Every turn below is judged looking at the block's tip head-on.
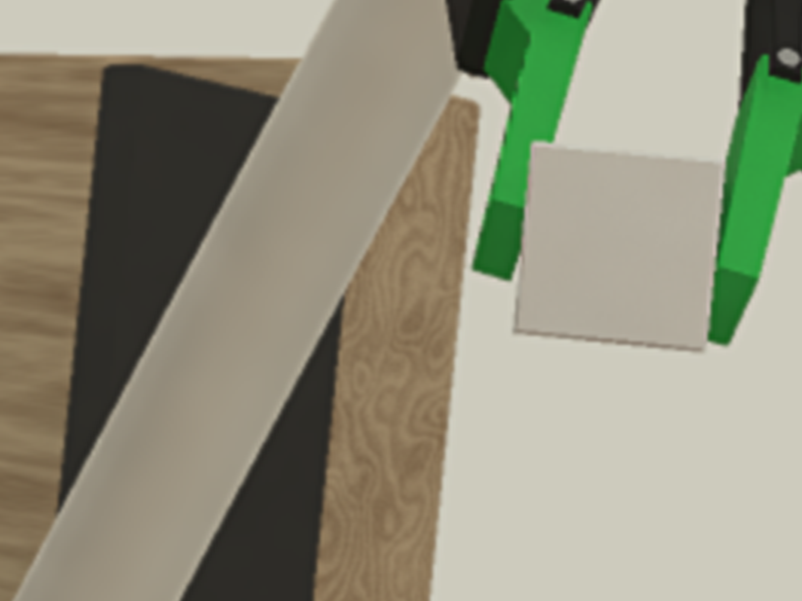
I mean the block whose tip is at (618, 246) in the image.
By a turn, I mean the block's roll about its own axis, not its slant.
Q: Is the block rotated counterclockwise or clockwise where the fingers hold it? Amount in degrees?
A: 11 deg counterclockwise
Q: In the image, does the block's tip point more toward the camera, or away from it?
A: Toward
